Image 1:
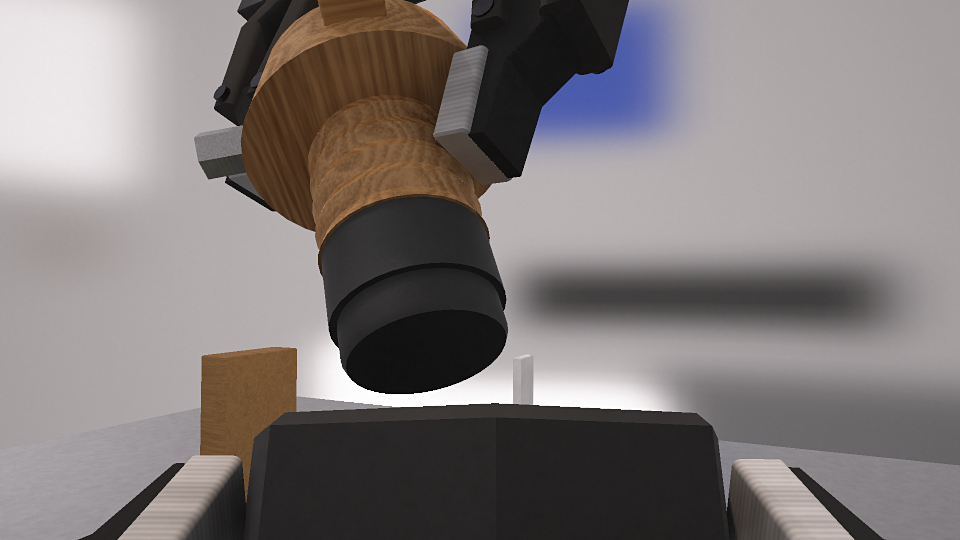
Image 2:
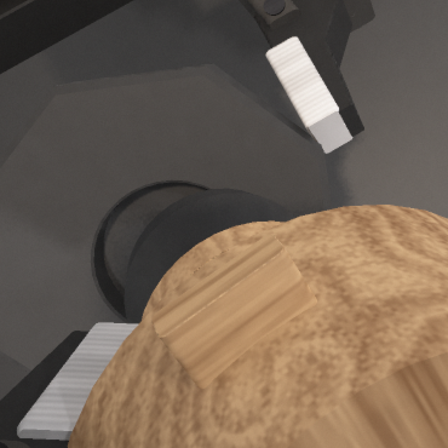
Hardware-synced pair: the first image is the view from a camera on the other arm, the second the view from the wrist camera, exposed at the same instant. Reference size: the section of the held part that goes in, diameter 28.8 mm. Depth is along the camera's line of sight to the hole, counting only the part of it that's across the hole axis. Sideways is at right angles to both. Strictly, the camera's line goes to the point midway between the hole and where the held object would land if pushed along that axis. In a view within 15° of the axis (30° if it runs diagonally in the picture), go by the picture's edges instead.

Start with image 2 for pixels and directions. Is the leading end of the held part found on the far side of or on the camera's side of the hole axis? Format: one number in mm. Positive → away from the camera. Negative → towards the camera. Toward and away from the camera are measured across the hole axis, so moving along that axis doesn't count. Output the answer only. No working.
-5.2
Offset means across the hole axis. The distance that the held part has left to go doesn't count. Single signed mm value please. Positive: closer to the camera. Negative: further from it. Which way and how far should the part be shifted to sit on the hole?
-5.2
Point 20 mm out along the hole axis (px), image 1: (476, 307)
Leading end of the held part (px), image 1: (428, 355)
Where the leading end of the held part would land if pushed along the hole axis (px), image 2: (217, 245)
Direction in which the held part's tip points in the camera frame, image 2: [-0.47, -0.24, 0.85]
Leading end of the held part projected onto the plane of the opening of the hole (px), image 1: (426, 429)
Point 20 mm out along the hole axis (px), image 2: (156, 296)
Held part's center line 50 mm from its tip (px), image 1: (385, 155)
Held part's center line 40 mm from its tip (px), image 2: (298, 393)
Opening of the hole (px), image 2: (174, 259)
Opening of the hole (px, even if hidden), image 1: (476, 429)
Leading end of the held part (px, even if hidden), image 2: (211, 265)
